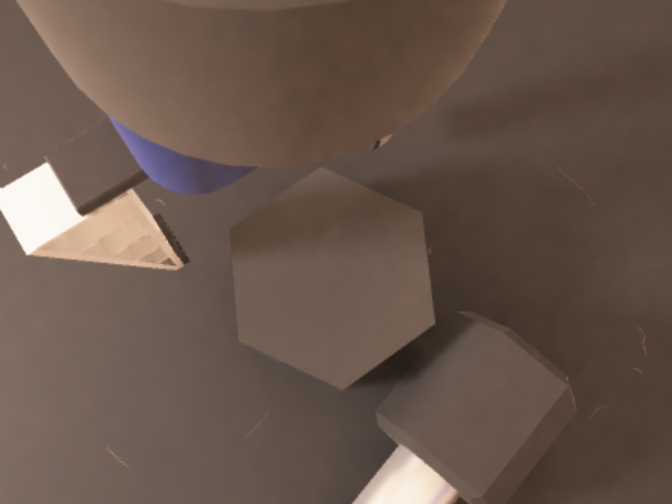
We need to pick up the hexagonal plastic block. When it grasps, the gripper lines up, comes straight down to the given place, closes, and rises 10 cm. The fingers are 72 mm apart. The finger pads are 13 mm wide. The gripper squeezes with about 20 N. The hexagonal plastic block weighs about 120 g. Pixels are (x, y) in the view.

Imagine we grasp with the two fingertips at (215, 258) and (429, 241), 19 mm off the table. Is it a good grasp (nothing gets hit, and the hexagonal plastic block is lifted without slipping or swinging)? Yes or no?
Yes
